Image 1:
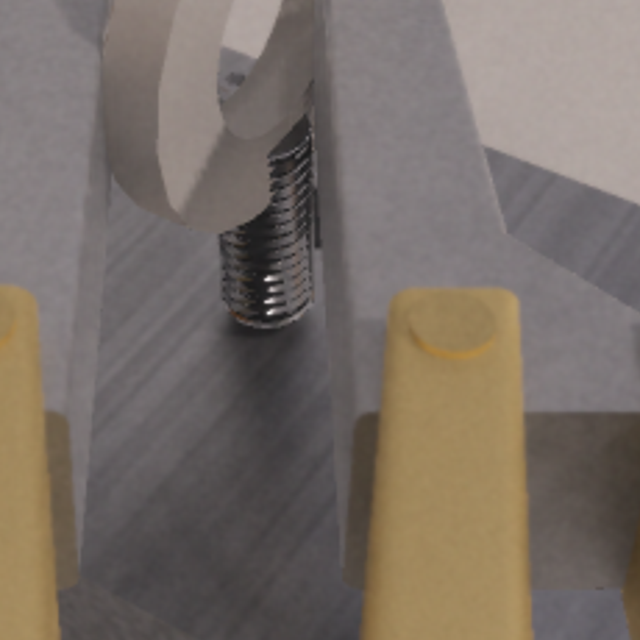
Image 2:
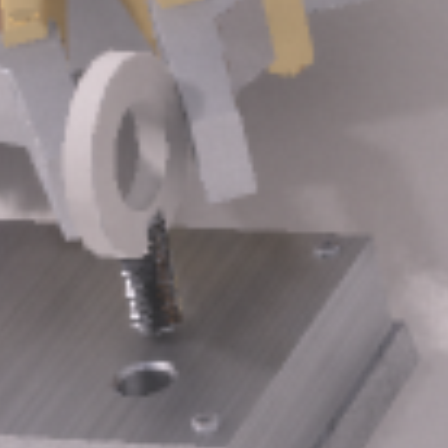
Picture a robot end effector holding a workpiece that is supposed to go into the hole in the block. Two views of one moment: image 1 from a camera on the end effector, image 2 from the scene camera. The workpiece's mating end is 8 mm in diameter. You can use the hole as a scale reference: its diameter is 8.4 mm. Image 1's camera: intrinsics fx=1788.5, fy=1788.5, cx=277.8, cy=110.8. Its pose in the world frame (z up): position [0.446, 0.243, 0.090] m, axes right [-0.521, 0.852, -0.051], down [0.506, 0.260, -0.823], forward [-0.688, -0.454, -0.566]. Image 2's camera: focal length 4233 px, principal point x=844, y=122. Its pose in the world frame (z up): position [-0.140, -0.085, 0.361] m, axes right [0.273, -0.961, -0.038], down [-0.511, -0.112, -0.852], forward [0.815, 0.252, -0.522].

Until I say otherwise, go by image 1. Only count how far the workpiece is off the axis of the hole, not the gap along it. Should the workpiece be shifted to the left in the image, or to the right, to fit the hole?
It should be shifted to the right.
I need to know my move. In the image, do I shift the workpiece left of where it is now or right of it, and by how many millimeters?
Right of it, 4 mm
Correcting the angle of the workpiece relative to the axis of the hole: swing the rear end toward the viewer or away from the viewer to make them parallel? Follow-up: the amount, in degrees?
4° away
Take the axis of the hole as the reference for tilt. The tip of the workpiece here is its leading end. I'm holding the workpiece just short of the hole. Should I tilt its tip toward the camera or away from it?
Toward the camera.
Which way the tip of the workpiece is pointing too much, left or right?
It points too much to the right.
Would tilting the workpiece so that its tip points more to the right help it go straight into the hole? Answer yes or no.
no
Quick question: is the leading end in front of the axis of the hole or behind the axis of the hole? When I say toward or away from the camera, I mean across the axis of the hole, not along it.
in front
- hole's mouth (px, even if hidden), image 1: x=315, y=211
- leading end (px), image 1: x=268, y=294
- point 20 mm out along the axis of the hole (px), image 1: x=325, y=25
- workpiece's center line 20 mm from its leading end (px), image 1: x=260, y=112
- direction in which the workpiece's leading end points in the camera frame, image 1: [0.03, 0.75, 0.66]
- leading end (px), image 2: x=157, y=322
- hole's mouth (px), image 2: x=143, y=378
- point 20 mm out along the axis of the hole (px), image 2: x=115, y=270
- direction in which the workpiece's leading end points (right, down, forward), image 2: [0.09, 0.90, 0.43]
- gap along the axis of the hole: 2 mm
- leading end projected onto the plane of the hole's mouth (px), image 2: x=160, y=331
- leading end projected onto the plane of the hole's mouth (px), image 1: x=267, y=309
